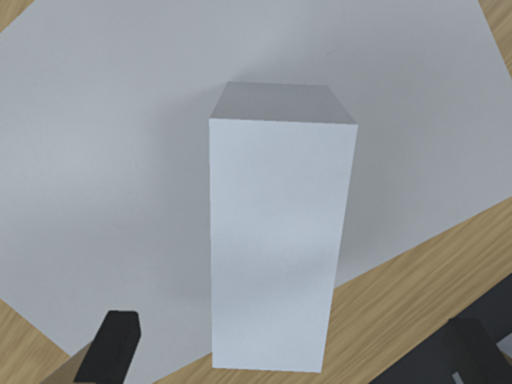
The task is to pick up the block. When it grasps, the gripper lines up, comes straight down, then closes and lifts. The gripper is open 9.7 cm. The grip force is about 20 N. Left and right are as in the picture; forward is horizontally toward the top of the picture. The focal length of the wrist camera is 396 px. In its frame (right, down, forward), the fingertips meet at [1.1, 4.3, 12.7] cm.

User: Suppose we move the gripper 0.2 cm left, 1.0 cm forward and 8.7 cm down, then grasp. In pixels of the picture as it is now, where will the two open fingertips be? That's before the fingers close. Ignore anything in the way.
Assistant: [182, 185] and [373, 189]

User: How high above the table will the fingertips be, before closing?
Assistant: 5.9 cm

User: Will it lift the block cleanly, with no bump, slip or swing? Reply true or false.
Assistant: true

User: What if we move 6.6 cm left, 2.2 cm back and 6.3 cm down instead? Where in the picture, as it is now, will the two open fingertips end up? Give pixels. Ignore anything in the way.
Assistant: [50, 262] and [246, 266]

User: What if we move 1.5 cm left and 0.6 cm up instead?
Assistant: [85, 336] and [400, 343]

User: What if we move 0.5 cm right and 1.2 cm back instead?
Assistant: [159, 351] and [450, 358]
